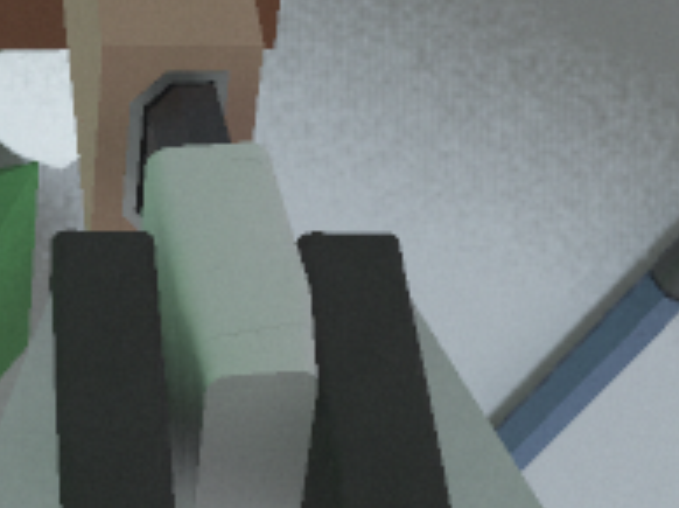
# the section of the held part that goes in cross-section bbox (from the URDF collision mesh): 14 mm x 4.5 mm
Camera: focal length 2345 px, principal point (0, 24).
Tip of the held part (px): (176, 160)
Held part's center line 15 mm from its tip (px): (214, 310)
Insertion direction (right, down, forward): [-0.04, -0.61, 0.79]
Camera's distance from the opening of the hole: 16.8 cm
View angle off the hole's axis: 42 degrees
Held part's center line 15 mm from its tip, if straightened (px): (198, 311)
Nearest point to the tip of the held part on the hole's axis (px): (174, 170)
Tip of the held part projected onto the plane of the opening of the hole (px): (174, 149)
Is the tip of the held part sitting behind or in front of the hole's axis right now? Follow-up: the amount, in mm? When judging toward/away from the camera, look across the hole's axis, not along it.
1 mm in front
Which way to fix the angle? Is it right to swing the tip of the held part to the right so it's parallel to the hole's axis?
Yes
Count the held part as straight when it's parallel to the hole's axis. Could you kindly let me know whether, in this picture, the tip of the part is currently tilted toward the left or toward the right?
The tip is tilted toward the left.
